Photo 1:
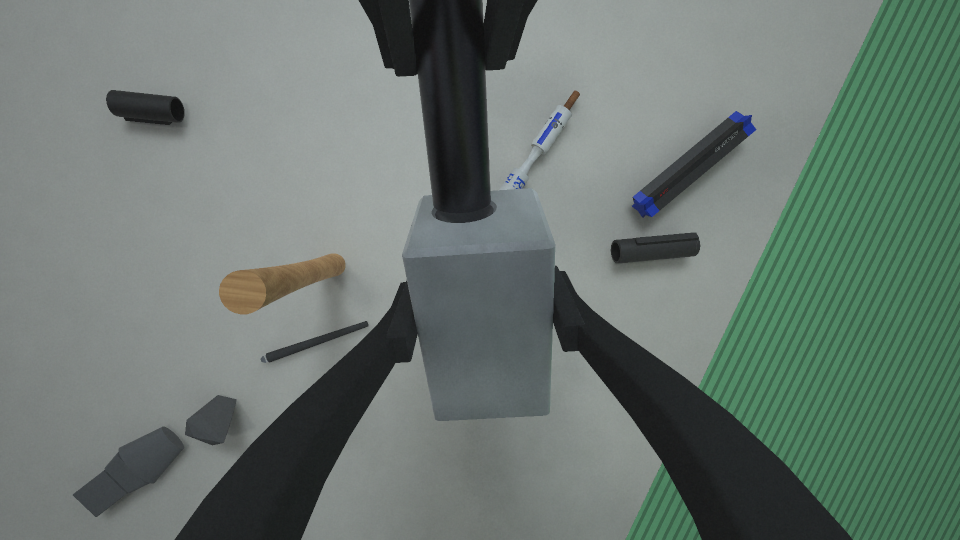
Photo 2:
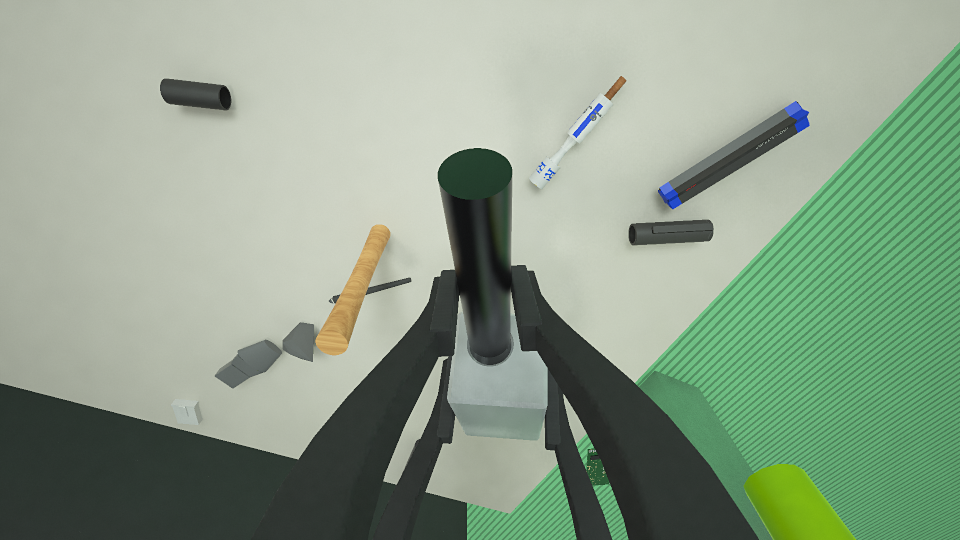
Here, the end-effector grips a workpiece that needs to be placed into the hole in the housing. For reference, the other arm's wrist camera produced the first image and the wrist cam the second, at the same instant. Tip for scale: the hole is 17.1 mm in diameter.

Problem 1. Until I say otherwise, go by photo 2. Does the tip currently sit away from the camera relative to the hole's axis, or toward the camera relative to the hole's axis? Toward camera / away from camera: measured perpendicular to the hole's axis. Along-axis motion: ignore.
away
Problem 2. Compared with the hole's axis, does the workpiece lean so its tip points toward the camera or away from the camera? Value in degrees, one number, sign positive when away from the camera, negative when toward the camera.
-1
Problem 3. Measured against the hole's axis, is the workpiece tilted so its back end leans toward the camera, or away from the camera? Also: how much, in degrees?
away, 1°
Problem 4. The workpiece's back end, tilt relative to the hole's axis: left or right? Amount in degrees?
right, 1°
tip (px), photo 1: (462, 202)
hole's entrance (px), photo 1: (464, 208)
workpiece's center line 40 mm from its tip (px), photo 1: (449, 45)
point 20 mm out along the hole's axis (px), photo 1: (457, 138)
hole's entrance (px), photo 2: (490, 343)
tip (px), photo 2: (489, 337)
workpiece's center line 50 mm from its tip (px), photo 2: (482, 265)
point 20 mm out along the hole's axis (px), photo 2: (487, 321)
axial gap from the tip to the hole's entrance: 1.3 mm
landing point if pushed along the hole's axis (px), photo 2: (489, 339)
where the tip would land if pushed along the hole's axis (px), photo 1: (462, 206)
